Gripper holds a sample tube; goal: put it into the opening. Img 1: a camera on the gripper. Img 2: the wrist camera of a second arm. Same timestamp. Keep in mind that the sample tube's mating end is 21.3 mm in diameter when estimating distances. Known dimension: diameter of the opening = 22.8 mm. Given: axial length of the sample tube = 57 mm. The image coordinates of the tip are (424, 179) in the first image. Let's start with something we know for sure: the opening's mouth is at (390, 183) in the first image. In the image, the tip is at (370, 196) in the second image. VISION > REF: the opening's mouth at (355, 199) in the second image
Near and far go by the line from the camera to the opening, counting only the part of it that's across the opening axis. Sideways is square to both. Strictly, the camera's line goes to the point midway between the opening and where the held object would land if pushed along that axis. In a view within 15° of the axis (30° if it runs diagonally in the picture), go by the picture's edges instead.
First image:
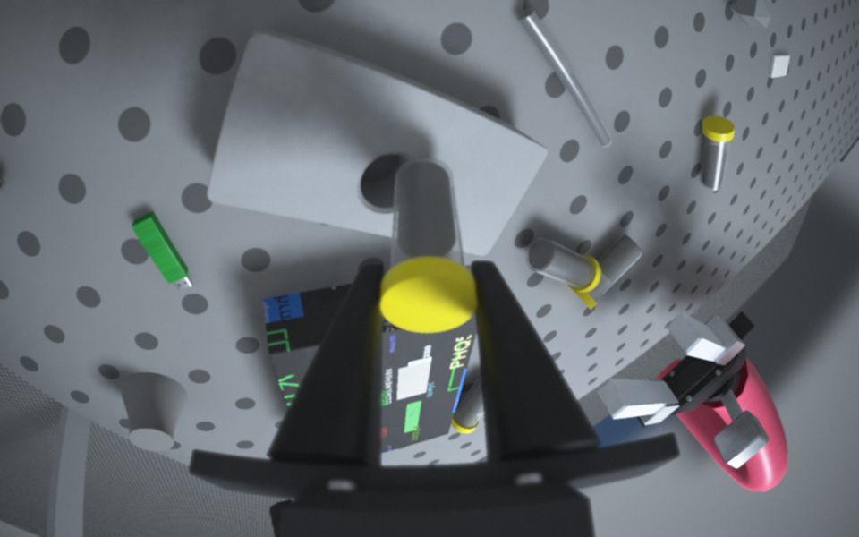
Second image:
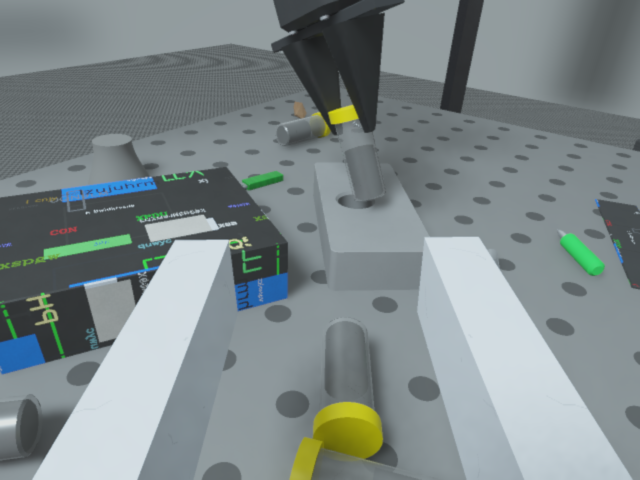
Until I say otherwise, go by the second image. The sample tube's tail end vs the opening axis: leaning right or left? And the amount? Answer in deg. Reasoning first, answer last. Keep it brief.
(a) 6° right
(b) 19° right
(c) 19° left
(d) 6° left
Tip at (370, 196)
50 mm back along its center line: (351, 118)
If it were straight, that would be at (378, 119)
The difference has a component of 27.4 px left
At about 1.69 px/mm, that's 27.4 / 1.69 = 16.2 mm
Its tail end leans asin(16.2 / 50) = 19° that way, so its tip points right
Final answer: c
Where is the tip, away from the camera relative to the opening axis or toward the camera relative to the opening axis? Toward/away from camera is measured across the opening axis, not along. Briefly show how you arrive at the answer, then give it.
The second image: tip at (370, 196), opening at (355, 199)
The first image: tip at (424, 179), opening at (390, 183)
Let g be the gap along the axis, d the offset away from the second image's camera, and s the offset to the right in the second image
s ≈ 9.2 mm
In the second image it looks 2.9 mm out along the axis: 0.9 g + 0.44 d - 0.01 s = 2.9
In the first image it looks 5.3 mm out along the axis: 0.52 g - 0.77 d - 0.36 s = 5.3
Solving: g = 6.6 mm, d = -6.7 mm
Final answer: toward
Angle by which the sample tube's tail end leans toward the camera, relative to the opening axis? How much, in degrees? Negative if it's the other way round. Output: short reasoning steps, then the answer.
If it were straight, the sample tube would be seen about 65° from end-on
It's seen about 75° from end-on
Its tail end leans 75 - 65 = 10° away from the camera, so its tip points toward the camera
Final answer: -10
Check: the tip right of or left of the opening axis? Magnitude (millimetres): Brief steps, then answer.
Tip at (370, 196), opening at (355, 199)
Gap along the axis ≈ 6.6 mm
Pushed straight in, it lands at (369, 205)
Its miss has a component of 14.2 px right
Scale that way ≈ 1.54 px/mm
Offset = 14.2 / 1.54 = 9.2 mm
Final answer: 9.2 mm right
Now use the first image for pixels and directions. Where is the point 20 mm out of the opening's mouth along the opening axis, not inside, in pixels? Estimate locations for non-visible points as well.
(408, 210)
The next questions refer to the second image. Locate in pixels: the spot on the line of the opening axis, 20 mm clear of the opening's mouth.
(358, 171)
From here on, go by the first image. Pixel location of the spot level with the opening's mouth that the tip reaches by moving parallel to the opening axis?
(418, 171)
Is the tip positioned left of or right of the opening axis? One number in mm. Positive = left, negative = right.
-11.0
